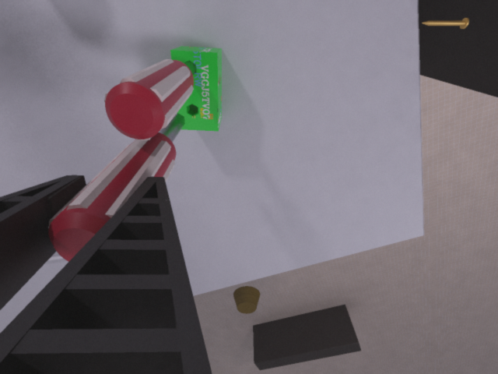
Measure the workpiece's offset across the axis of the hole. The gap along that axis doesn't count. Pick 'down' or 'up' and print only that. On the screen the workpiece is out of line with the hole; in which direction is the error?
up
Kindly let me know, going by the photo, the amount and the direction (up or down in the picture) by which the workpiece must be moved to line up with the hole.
Down, 1.7 mm
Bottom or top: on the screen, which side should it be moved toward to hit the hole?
bottom
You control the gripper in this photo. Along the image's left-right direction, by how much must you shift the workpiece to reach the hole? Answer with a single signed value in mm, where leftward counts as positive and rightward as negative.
-4.3 mm
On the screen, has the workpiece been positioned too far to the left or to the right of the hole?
It has been positioned too far to the left.
